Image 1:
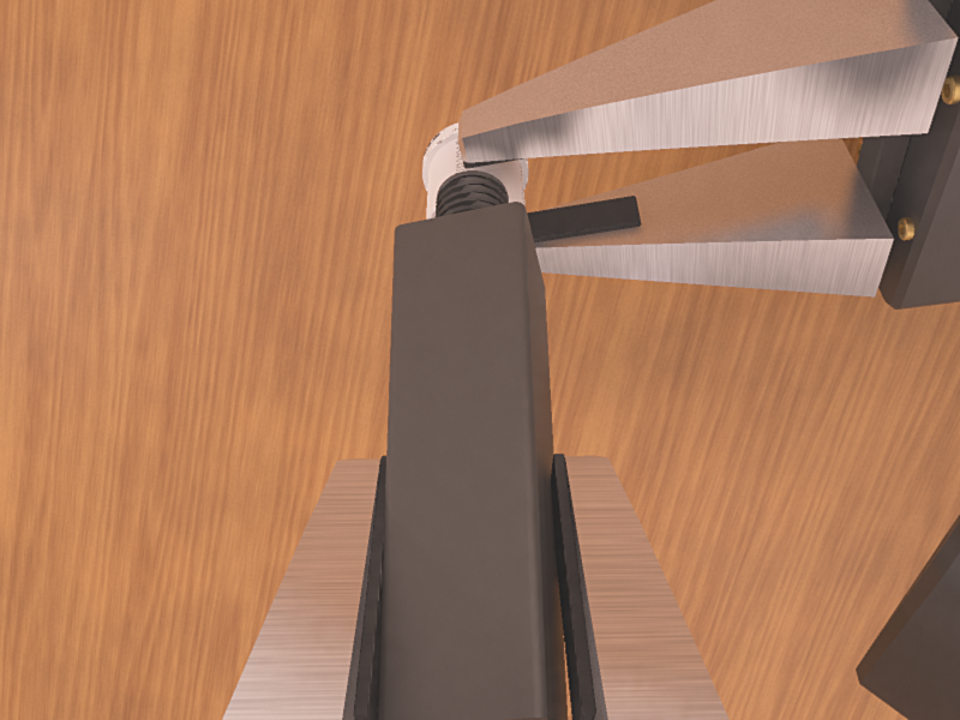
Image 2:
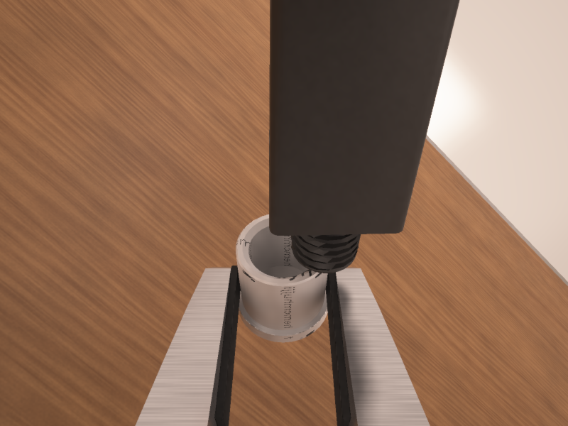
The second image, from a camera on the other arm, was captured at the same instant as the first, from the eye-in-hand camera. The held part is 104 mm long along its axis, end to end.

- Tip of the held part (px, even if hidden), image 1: (472,198)
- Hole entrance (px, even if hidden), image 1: (476,231)
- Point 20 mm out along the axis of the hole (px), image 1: (477,296)
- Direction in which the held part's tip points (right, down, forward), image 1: [-0.01, -0.78, 0.62]
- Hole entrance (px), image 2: (283,245)
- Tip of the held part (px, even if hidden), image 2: (324,247)
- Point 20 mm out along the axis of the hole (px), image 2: (282,183)
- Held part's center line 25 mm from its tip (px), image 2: (333,166)
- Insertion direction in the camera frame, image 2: [0.00, 0.69, 0.72]
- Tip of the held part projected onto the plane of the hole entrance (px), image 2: (323,249)
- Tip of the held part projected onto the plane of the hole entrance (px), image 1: (472,197)
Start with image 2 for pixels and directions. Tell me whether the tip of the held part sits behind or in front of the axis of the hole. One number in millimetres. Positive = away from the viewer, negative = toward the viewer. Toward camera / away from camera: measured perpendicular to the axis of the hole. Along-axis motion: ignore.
-0.5
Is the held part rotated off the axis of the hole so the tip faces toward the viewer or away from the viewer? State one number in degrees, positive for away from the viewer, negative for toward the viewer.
0
